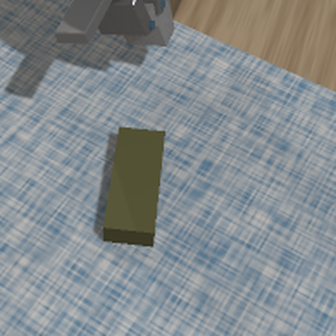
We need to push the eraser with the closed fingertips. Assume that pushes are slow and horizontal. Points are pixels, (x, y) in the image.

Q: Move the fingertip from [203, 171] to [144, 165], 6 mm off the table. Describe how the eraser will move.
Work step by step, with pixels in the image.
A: In the image, it goes mostly left.
The center of mass is at [135, 184].
The push's line passes above the center of mass.
Pushing left, above the center of mass, turns it counterclockwise.
Answer: It slides, and turns counterclockwise by about 35° (seen from above).
